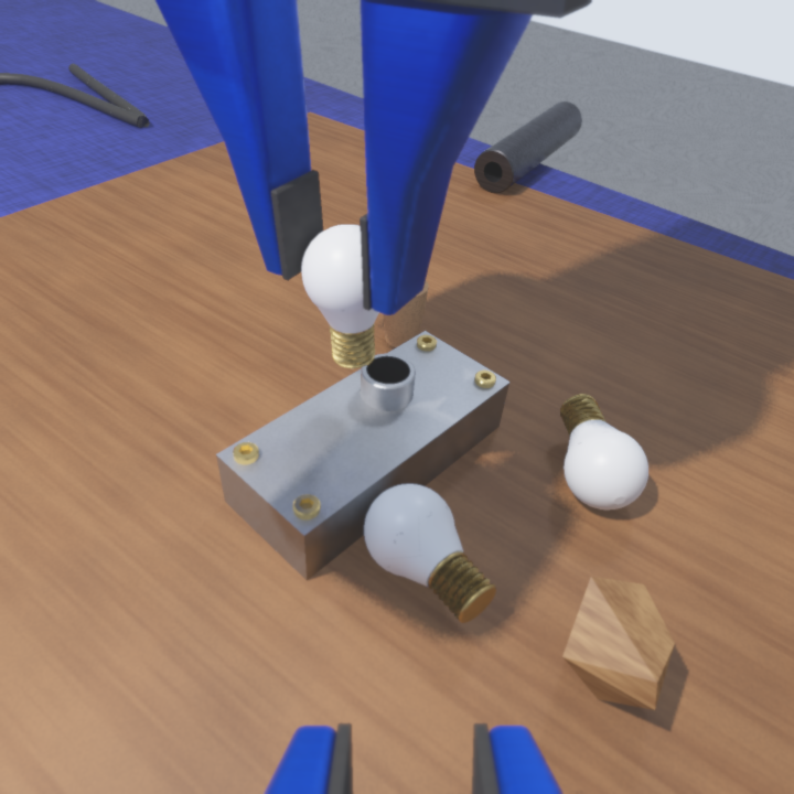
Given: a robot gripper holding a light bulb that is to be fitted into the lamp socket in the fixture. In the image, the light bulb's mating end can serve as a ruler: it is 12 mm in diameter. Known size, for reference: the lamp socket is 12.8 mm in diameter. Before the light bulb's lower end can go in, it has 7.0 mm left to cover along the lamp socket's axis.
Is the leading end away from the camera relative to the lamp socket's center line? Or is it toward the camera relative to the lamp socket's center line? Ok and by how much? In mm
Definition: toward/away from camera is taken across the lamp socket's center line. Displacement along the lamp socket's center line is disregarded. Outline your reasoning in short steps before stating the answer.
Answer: Leading end at [353, 356], lamp socket at [388, 369]
Gap along the axis ≈ 7.0 mm
Pushed straight in, it lands at [353, 375]
Its miss has a component of 7.7 px toward the camera
Scale that way ≈ 2.26 px/mm
Offset = 7.7 / 2.26 = 3.4 mm
=> 3.4 mm toward
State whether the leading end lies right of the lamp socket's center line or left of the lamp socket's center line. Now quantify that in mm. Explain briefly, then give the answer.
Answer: Leading end at [353, 356], lamp socket at [388, 369]
Gap along the axis ≈ 7.0 mm
Pushed straight in, it lands at [353, 375]
Its miss has a component of 34.7 px left
Scale that way ≈ 3.52 px/mm
Offset = 34.7 / 3.52 = 9.9 mm
=> 9.9 mm left
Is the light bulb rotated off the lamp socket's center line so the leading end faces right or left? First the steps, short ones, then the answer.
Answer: Leading end at [353, 356]
30 mm back along its center line: [348, 258]
If it were straight, that would be at [356, 259]
The difference has a component of 8.0 px left
At about 4.12 px/mm, that's 8.0 / 4.12 = 1.9 mm
Its top leans asin(1.9 / 30) = 4° that way, so its leading end points right
=> right
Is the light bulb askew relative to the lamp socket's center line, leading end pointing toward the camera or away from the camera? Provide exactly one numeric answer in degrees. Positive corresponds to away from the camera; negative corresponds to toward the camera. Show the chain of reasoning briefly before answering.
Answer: Leading end at [353, 356]
30 mm back along its center line: [348, 258]
If it were straight, that would be at [356, 259]
The difference has a component of 1.3 px away from the camera
At about 2.11 px/mm, that's 1.3 / 2.11 = 0.6 mm
Its top leans asin(0.6 / 30) = 1° that way, so its leading end points toward the camera
=> -1
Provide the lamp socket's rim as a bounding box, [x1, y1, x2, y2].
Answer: [366, 355, 410, 384]
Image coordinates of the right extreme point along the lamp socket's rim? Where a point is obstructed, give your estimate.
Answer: [410, 370]
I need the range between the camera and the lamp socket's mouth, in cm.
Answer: 18.4 cm
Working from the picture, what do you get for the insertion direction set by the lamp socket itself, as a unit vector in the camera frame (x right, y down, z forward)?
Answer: [-0.07, 0.74, 0.67]
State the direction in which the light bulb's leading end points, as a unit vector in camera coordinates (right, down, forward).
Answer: [-0.01, 0.76, 0.65]
